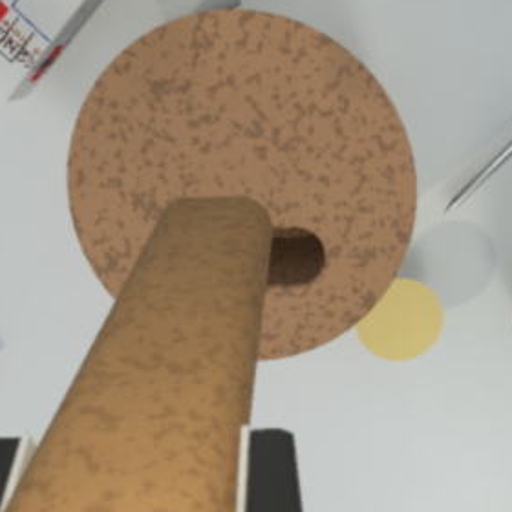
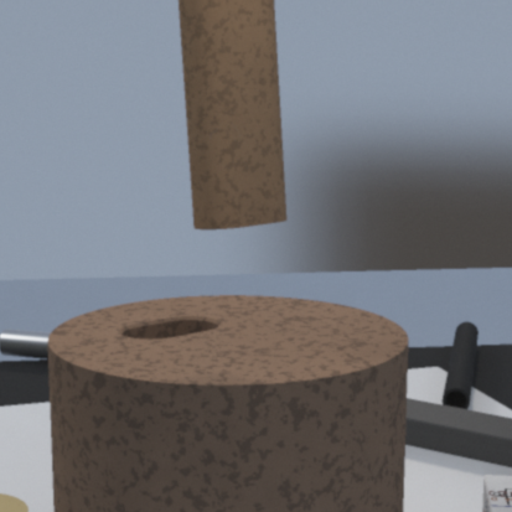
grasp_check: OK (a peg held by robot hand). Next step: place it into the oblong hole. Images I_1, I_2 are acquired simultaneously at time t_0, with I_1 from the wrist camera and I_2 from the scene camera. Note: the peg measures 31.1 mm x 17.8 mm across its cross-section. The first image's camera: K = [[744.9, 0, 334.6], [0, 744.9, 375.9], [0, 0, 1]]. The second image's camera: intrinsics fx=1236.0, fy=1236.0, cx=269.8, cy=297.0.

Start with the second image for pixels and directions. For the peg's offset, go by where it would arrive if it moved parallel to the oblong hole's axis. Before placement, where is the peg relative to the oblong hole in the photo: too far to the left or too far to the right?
It's too far to the right.
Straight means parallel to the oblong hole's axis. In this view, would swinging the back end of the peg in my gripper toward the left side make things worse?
Yes
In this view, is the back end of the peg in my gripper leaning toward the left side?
Yes
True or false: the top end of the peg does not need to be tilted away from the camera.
True
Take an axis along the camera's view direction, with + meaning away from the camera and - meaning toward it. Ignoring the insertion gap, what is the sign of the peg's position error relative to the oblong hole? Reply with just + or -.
-
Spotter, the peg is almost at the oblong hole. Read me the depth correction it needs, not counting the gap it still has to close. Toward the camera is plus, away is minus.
-6.1 mm
